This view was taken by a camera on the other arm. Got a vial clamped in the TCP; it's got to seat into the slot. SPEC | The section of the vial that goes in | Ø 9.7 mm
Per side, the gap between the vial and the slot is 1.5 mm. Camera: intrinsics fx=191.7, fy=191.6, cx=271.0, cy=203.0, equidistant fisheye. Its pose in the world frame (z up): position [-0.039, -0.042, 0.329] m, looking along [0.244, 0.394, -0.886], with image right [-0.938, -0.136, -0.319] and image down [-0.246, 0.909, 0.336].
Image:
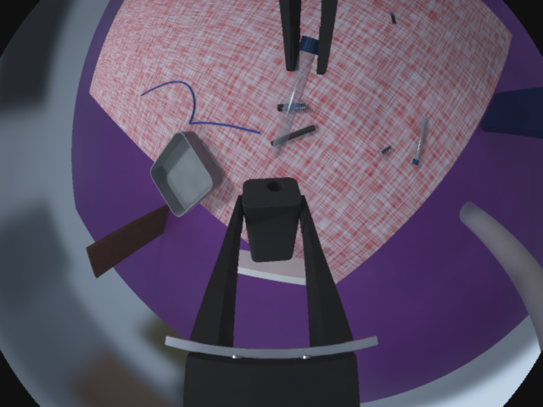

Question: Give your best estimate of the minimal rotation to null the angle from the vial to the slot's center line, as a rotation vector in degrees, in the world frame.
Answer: [0, 5, 12]

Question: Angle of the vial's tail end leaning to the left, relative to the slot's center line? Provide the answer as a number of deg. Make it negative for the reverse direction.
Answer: -12.4

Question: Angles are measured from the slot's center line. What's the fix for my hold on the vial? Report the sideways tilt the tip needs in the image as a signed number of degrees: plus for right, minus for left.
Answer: 12.4°

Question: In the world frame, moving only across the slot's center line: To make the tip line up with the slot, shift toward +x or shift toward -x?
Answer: -x

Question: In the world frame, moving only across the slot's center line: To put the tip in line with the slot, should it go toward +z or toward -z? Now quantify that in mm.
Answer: +z, 11 mm

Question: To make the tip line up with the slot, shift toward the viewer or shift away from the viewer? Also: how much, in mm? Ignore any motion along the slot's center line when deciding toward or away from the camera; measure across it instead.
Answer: Toward, 12 mm

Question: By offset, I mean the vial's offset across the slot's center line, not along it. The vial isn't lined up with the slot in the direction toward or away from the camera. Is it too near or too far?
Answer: Too far

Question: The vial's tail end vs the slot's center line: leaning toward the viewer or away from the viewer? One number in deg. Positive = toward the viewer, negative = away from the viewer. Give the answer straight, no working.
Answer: +4.7

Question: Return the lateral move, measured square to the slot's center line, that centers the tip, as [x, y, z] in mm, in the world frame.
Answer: [-3.8, 4.6, 10.8]

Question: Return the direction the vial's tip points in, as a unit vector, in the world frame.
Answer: [0.23, 0.89, -0.39]

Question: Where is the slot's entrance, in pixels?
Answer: [275, 185]

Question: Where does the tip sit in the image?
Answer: [275, 157]

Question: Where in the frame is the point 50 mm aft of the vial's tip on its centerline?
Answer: [292, 100]

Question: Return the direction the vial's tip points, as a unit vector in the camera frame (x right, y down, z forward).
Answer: [-0.21, 0.62, 0.75]

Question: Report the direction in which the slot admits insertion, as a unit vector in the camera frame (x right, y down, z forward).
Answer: [0.00, 0.70, 0.71]

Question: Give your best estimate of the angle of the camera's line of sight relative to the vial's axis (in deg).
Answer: 54.7°

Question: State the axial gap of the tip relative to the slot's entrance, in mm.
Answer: 20 mm

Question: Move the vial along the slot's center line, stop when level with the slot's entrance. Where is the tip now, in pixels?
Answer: [275, 176]
